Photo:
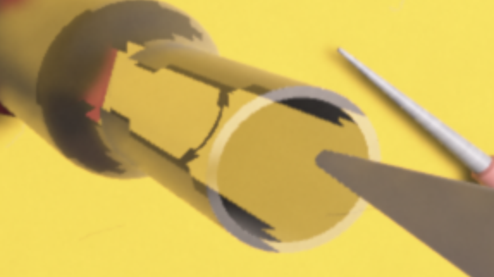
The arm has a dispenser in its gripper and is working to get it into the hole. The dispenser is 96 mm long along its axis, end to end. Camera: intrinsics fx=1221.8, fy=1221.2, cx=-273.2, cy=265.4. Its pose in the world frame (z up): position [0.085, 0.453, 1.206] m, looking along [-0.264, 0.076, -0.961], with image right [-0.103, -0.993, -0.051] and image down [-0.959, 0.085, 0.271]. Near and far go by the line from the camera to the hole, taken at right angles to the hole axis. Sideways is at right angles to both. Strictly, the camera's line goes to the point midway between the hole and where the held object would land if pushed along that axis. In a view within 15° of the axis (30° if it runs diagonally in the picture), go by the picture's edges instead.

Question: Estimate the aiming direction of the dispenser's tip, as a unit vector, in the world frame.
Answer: [0.00, -0.01, -1.00]
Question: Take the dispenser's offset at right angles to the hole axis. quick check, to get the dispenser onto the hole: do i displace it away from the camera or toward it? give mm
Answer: away from the camera, 2.4 mm
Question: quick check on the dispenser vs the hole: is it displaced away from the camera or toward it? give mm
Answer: toward the camera, 2.4 mm
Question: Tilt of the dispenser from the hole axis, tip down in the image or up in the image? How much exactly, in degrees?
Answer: up, 0.2°
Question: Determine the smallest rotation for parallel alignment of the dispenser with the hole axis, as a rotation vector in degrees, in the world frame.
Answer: [0, 0, 0]
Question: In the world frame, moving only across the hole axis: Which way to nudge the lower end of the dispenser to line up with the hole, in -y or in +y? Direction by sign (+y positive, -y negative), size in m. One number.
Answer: -0.0007
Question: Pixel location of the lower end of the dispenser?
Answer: (324, 159)
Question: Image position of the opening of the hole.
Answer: (292, 171)
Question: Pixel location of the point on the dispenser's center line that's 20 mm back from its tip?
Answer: (411, 198)
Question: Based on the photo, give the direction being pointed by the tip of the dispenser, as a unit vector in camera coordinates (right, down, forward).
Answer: [0.06, -0.27, 0.96]
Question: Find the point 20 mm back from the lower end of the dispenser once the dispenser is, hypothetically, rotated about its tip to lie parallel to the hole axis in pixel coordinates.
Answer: (412, 198)
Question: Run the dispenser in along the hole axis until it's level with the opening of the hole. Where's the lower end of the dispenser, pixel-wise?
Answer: (287, 142)
